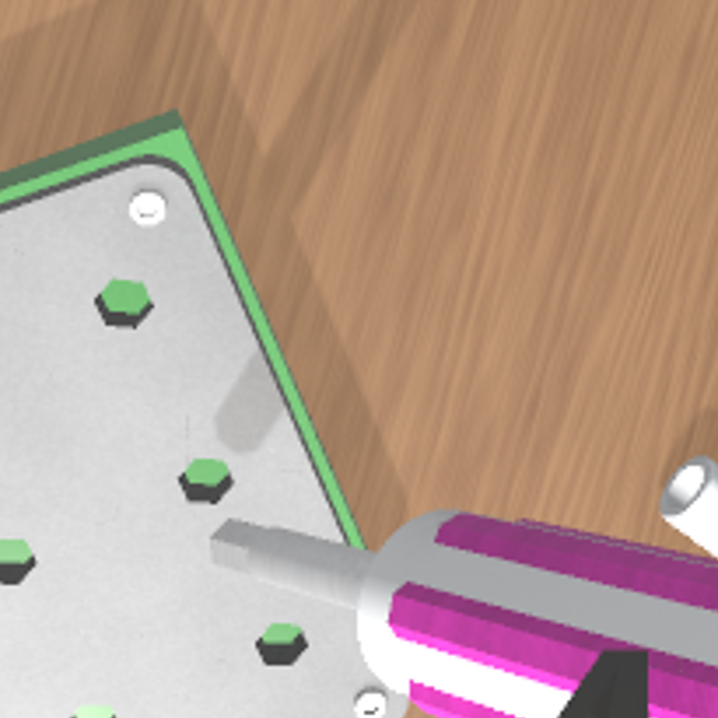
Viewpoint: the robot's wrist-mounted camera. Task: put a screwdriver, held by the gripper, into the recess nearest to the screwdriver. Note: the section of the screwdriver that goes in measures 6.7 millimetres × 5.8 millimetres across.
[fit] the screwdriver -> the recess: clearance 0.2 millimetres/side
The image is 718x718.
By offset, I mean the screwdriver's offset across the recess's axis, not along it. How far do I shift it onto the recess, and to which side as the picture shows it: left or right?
3 mm to the left
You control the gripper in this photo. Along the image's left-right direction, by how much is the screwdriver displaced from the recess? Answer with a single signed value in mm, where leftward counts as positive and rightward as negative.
-3 mm
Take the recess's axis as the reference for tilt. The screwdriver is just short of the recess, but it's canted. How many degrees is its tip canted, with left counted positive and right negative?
+29°
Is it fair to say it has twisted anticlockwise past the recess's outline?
No
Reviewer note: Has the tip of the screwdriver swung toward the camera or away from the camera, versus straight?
The tip has swung 14° away from the camera.
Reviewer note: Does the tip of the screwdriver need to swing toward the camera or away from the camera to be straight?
The tip needs to swing 14° toward the camera.
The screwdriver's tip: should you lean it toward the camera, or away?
toward
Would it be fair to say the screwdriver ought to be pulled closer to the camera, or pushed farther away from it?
pulled
